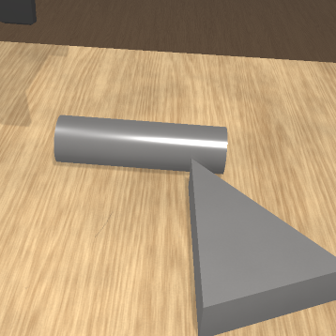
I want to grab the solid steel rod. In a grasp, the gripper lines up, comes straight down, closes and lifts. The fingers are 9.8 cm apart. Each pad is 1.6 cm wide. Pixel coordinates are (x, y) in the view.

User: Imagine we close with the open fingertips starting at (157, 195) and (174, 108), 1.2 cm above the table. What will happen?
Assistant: It's held firmly, and lifts cleanly.
